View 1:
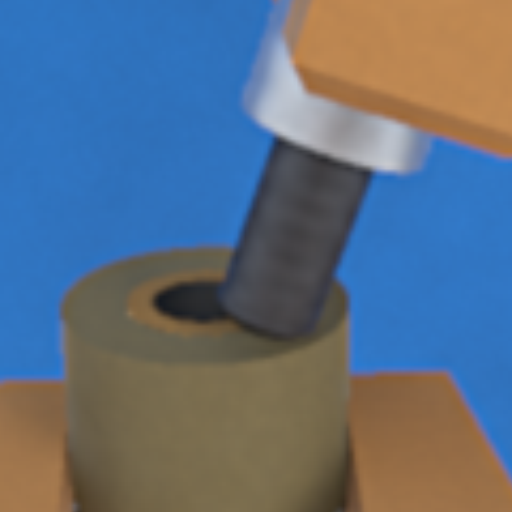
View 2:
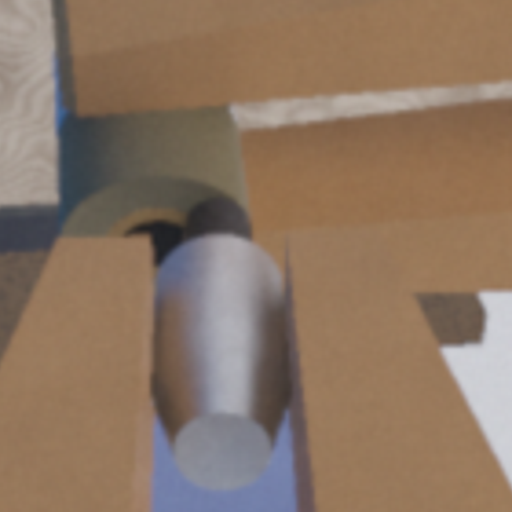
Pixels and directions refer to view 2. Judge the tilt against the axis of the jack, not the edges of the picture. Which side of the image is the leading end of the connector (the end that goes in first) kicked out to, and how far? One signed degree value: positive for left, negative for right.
-3°
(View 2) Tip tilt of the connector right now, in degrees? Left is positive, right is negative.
-3°
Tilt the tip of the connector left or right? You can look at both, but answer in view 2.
Left
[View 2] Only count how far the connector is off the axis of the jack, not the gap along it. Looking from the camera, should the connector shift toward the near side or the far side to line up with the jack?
Far side
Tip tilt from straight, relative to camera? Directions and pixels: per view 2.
20° away from the camera.
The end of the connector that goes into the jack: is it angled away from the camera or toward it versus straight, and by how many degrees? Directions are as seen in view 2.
Away from the camera, 20°
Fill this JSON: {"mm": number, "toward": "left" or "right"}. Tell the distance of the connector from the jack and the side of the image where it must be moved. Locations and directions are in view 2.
{"mm": 5.2, "toward": "left"}
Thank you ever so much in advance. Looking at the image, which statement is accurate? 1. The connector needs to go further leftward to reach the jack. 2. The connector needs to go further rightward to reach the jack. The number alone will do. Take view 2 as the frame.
1
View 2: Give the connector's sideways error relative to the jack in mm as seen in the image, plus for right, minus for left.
+5.2 mm
